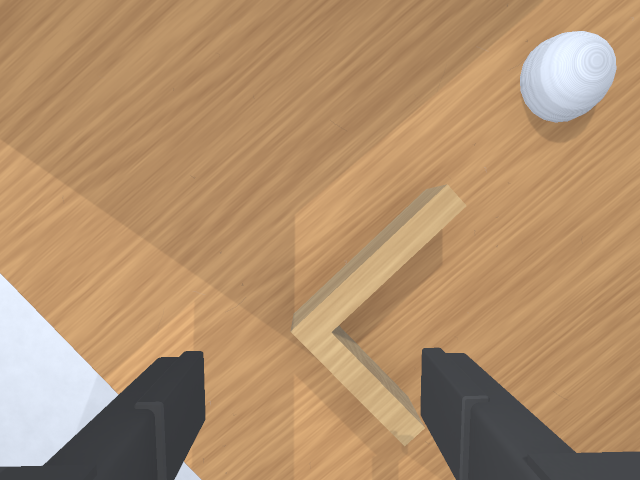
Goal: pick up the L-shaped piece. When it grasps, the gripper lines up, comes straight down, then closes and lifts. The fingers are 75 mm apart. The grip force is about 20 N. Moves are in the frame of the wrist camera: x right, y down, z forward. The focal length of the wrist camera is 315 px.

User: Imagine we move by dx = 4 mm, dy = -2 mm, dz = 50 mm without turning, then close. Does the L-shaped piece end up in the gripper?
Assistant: No.

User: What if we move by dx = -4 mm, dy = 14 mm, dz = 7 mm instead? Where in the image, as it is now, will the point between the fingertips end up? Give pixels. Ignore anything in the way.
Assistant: (303, 411)

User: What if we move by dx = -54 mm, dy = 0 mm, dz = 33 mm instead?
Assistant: (196, 350)

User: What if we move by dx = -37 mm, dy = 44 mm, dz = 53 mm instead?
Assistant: (243, 422)

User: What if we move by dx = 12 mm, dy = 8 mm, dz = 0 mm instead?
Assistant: (347, 406)

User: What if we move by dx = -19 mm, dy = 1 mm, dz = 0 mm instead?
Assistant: (259, 385)

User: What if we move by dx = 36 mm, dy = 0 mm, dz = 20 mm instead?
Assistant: (401, 361)

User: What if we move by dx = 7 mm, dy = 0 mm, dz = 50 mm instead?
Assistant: (330, 338)

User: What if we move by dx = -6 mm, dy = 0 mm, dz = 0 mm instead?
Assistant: (298, 383)
